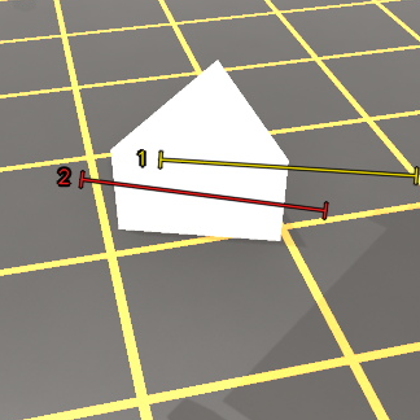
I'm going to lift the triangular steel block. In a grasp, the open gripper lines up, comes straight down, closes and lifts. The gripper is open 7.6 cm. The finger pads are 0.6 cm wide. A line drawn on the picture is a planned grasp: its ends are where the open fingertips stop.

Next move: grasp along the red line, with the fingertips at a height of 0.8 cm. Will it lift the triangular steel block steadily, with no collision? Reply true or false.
true
